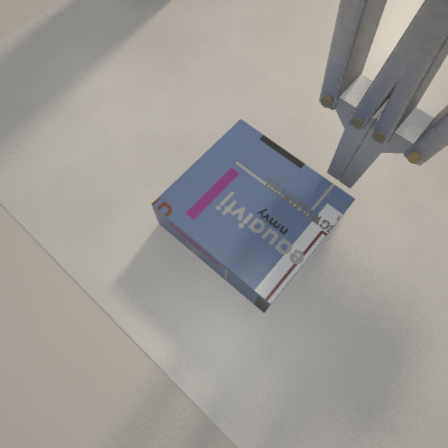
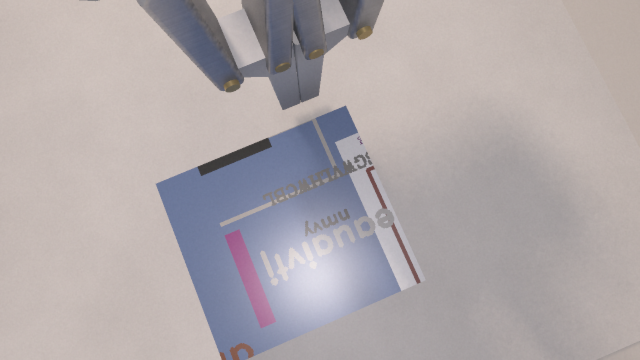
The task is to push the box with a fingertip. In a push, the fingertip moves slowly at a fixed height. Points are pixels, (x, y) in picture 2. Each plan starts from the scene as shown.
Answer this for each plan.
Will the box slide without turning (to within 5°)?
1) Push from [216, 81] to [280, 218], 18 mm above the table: Yes.
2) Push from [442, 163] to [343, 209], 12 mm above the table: Yes.
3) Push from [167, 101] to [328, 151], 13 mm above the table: No.
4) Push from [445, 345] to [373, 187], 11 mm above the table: No.
